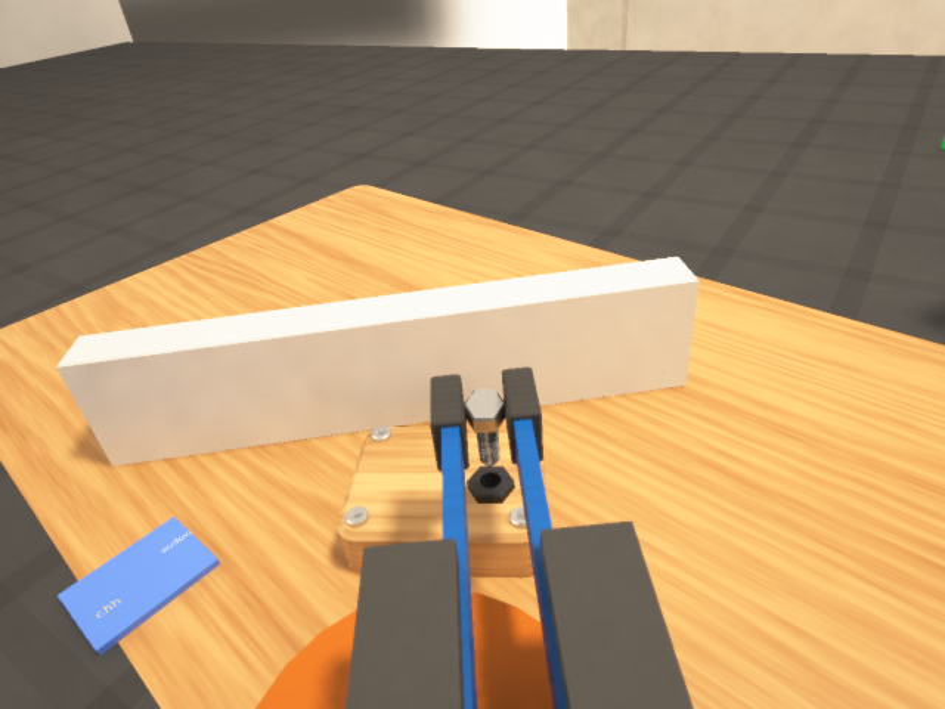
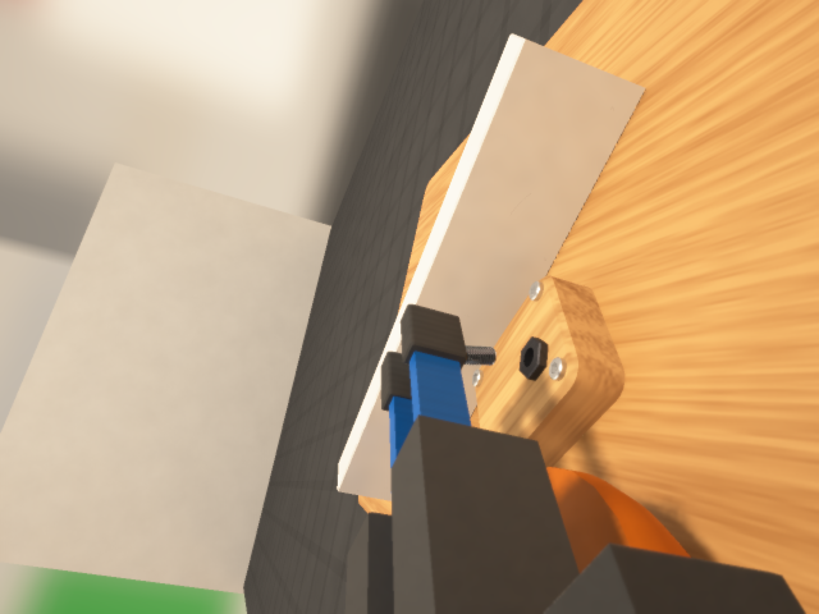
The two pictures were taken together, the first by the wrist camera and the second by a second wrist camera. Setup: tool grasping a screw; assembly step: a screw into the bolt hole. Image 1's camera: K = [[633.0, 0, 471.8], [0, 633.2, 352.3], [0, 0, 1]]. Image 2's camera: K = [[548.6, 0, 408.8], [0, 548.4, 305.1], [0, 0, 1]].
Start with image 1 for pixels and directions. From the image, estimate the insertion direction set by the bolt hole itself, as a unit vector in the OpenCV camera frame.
[0.09, 0.82, 0.57]

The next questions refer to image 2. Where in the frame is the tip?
[491, 356]

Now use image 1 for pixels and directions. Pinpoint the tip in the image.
[489, 457]

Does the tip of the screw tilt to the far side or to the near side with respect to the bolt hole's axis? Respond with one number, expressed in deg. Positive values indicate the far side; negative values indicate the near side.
18

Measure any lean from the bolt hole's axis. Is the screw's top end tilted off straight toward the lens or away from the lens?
Toward the lens, 18 degrees.

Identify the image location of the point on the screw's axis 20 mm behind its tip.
[485, 411]

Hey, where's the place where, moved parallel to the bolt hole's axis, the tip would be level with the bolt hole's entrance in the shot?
[493, 493]

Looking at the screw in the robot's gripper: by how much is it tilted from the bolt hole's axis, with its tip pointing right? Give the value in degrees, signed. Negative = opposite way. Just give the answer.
0

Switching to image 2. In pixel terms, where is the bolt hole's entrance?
[528, 357]

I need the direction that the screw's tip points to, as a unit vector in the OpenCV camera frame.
[0.88, 0.07, 0.47]

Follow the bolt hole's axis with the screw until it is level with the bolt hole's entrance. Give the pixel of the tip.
[533, 366]

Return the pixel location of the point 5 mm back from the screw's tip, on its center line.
[475, 355]

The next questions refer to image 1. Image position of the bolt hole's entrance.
[490, 480]

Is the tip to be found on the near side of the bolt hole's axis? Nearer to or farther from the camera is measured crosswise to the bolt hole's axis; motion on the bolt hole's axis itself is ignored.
Yes

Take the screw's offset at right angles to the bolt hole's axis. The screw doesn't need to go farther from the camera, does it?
Yes, it does.

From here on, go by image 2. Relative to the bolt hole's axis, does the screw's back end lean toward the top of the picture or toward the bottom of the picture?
Down

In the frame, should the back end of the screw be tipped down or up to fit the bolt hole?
up
